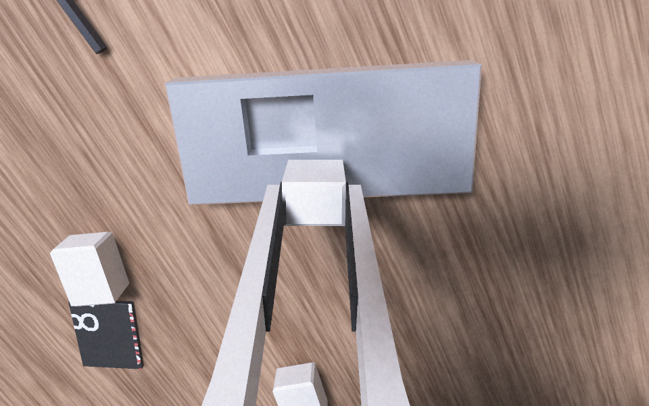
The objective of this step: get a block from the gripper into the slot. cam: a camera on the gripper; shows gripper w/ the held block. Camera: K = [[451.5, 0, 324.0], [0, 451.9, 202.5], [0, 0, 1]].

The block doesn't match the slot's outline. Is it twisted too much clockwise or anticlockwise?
clockwise
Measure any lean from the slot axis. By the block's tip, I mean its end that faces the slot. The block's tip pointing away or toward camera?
away
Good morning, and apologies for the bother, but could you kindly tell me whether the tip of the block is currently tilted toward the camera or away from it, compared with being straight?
Away
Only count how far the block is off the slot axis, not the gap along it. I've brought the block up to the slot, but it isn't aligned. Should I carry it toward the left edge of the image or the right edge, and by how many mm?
The left edge, 15 mm
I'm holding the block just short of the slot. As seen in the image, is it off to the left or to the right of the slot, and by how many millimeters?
To the right, 15 mm
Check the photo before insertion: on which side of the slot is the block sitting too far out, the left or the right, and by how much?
The right, 15 mm
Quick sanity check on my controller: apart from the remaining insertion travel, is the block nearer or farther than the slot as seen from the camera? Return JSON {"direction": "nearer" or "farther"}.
{"direction": "farther"}
